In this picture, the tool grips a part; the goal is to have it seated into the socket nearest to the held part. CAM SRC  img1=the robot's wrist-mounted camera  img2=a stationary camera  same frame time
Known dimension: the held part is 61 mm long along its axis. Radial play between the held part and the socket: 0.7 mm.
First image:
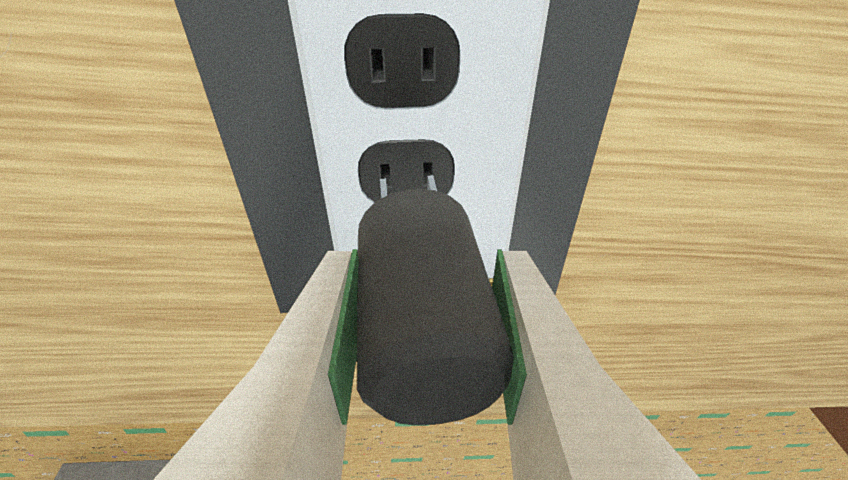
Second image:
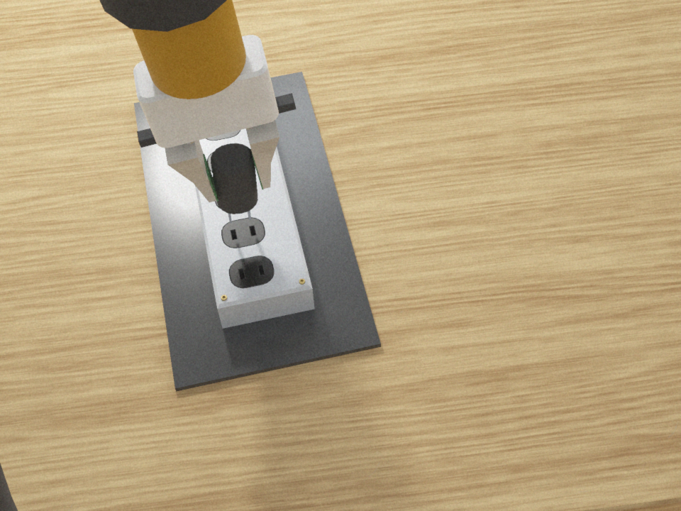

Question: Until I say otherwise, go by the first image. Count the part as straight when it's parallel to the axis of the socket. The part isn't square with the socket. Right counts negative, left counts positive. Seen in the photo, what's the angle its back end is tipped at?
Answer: -3°
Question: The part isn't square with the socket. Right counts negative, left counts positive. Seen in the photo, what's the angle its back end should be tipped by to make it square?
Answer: 3°
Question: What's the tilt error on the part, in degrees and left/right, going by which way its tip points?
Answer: 3° left
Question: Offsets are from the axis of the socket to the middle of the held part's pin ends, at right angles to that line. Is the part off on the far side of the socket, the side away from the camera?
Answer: No
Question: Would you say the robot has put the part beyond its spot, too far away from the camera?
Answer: No
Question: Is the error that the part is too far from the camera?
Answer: No
